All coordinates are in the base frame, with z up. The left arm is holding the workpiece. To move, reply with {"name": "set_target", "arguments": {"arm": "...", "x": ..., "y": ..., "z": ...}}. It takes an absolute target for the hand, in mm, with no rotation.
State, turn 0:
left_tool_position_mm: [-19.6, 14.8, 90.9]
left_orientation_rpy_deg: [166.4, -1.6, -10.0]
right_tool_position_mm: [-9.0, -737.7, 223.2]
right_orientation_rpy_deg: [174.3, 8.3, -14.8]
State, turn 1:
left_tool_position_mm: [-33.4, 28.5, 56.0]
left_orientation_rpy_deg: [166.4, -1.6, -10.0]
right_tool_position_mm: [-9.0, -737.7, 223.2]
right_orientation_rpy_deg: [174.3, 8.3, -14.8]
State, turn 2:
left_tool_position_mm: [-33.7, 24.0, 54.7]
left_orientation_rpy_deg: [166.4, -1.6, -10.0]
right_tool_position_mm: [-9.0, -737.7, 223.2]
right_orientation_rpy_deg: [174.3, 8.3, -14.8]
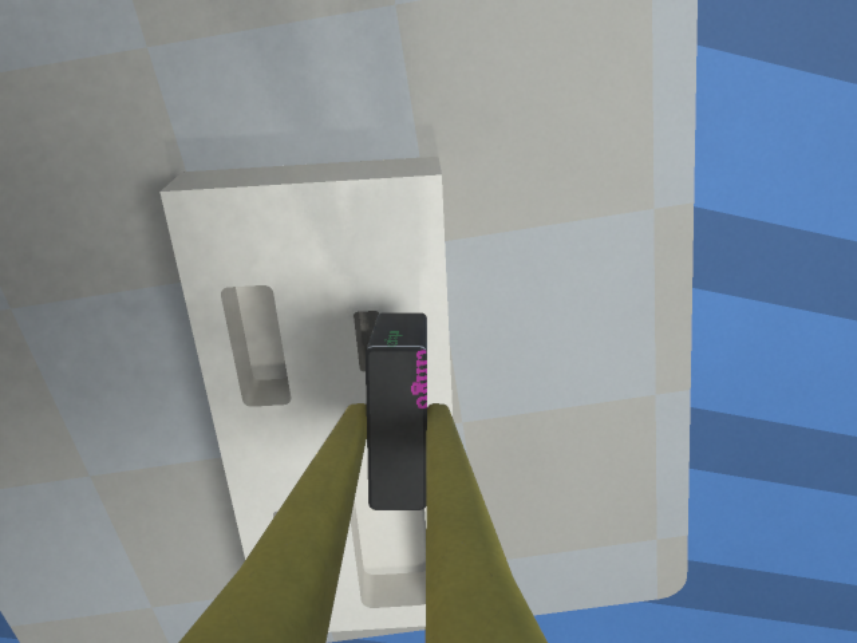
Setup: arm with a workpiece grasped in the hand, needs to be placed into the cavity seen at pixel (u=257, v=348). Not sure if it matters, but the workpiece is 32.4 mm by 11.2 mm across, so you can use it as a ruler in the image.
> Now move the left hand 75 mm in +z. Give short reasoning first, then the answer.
Now at [-33.7, 24.0, 54.7]
Move by [0.0, 0.0, 75.0]
x: -33.7 + 0.0 = -33.7
y: 24.0 + 0.0 = 24.0
z: 54.7 + 75.0 = 129.7
Final answer: {"name": "set_target", "arguments": {"arm": "left", "x": -33.7, "y": 24.0, "z": 129.7}}
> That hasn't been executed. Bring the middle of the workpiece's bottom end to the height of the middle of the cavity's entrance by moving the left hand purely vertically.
{"name": "set_target", "arguments": {"arm": "left", "x": -33.7, "y": 24.0, "z": 38.8}}
